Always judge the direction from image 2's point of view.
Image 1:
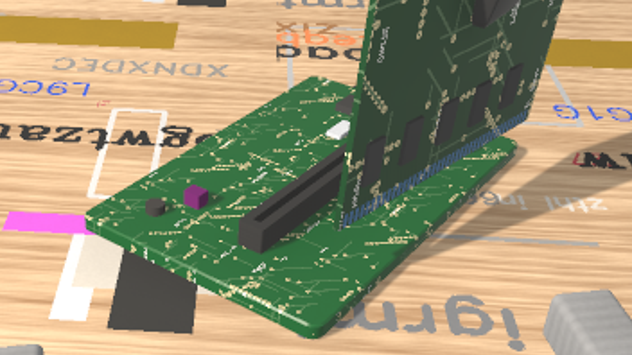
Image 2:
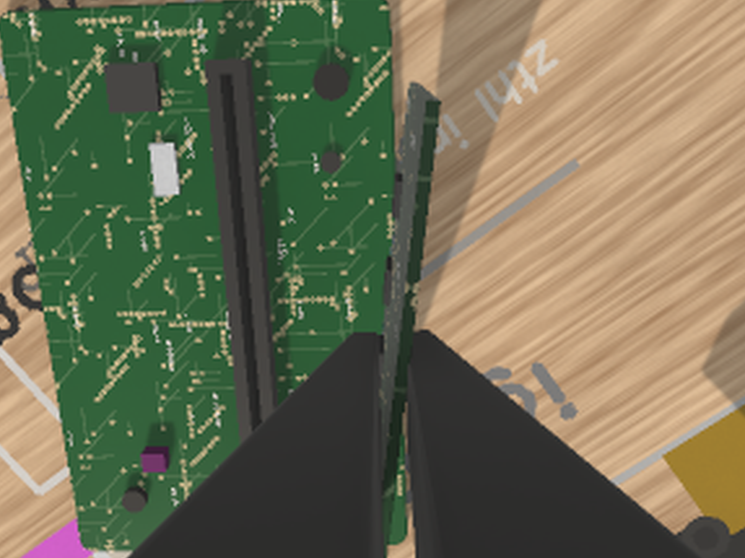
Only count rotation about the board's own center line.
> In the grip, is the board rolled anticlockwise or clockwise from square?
Clockwise

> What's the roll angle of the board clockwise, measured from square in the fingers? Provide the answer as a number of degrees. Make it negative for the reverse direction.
8

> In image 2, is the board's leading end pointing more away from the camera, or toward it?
Away
